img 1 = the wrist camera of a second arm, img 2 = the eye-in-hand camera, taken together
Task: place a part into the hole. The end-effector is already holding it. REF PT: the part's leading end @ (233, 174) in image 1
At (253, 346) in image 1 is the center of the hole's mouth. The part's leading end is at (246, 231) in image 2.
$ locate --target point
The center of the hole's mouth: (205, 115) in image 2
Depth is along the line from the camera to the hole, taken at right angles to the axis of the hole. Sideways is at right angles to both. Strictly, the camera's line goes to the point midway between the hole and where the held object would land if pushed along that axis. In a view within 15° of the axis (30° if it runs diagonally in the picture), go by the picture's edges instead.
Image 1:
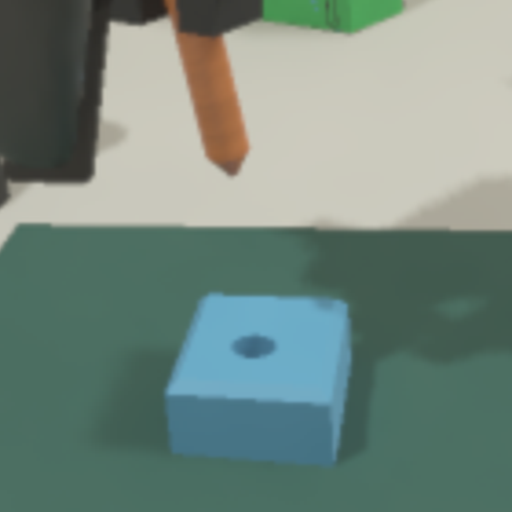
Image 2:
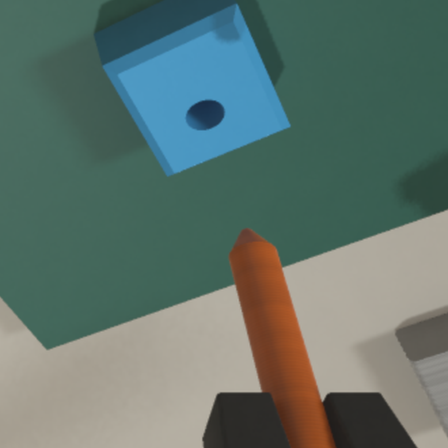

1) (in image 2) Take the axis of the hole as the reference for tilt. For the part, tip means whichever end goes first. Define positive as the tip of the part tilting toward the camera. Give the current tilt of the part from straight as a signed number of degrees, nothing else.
7.4

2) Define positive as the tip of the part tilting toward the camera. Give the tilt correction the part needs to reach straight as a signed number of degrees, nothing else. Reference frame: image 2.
-7.4

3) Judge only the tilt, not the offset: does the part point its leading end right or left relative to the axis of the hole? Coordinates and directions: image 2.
right

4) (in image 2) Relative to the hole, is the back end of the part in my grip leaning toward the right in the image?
No

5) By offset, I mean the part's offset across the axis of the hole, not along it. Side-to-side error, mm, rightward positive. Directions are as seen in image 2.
-1.2 mm

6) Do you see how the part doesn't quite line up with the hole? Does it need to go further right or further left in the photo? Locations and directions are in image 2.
It needs to go further right.

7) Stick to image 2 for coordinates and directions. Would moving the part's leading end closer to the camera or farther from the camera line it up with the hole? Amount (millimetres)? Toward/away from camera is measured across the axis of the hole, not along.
farther, 1.2 mm

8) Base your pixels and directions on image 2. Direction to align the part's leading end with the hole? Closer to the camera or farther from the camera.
farther
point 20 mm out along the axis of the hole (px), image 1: (244, 238)
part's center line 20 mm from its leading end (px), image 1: (205, 63)
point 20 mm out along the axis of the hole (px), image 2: (235, 186)
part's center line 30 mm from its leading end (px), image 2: (298, 422)
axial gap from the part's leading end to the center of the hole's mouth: 30.8 mm
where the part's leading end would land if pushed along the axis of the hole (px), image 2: (197, 113)
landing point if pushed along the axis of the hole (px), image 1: (247, 342)
